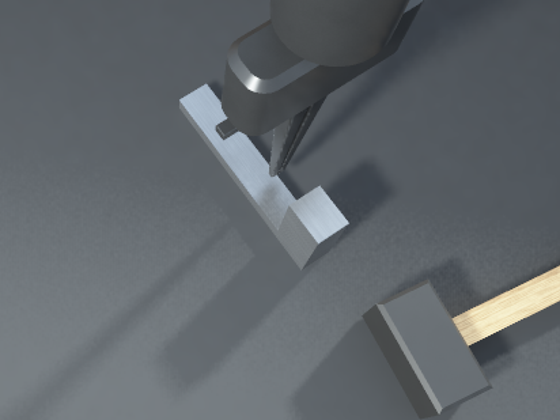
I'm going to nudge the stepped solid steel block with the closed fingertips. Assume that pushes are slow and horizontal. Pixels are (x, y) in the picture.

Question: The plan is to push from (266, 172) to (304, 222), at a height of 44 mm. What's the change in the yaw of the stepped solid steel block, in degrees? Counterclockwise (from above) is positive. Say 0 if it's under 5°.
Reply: 0
